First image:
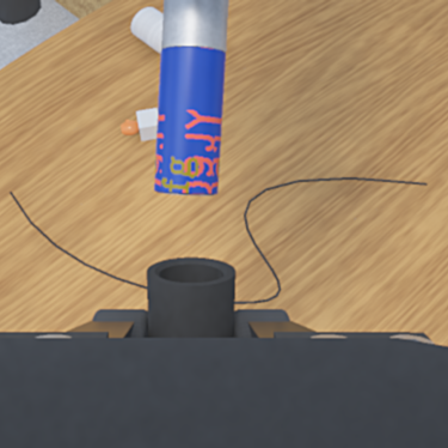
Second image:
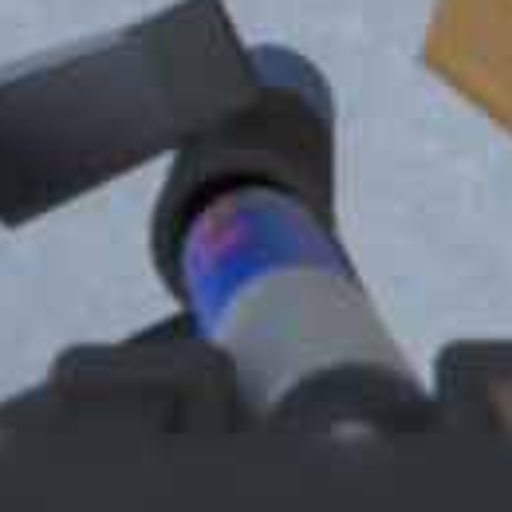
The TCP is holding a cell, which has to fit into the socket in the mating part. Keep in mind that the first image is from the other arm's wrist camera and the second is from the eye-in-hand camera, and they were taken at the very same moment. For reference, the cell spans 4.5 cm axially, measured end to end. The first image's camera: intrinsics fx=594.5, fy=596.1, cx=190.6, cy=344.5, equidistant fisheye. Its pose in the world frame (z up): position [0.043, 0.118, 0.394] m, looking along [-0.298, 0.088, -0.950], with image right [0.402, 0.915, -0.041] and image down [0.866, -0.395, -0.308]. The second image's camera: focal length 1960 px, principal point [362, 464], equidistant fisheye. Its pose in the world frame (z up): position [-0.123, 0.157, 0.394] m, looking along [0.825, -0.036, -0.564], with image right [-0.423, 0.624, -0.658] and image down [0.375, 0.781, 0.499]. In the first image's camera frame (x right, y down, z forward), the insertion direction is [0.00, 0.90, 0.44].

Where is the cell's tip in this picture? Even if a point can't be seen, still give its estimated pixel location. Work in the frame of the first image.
[185, 193]
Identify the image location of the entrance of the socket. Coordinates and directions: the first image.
[191, 270]
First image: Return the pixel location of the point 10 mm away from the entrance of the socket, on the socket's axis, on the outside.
[191, 212]
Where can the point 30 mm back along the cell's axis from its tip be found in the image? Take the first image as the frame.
[195, 14]
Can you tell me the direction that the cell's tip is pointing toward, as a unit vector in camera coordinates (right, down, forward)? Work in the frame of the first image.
[-0.05, 0.95, 0.30]
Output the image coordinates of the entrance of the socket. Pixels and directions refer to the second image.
[242, 238]
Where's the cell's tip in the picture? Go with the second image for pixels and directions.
[254, 258]
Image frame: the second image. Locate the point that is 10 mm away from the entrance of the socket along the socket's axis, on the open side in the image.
[236, 270]
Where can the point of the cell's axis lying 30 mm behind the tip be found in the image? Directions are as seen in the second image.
[312, 376]
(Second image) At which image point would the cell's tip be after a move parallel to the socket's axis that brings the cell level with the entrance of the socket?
[260, 218]
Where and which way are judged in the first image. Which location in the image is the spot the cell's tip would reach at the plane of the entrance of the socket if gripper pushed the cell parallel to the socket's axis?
[186, 266]
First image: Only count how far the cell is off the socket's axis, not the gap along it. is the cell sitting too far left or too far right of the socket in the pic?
too far left
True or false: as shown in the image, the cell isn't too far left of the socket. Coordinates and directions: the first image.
False
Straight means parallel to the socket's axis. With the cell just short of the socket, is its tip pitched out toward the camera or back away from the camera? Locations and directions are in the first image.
Out toward the camera
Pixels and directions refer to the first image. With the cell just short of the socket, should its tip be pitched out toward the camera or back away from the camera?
Back away from the camera
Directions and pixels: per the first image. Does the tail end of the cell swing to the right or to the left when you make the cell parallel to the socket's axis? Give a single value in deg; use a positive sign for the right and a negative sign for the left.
-3.1
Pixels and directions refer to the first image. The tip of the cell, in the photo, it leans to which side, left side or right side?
left
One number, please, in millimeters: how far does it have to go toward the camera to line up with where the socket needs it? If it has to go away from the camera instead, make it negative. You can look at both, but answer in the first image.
+2 mm
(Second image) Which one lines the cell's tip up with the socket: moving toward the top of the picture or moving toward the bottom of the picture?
Down
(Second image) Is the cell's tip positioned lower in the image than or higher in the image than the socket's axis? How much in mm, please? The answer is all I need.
Higher, 2 mm
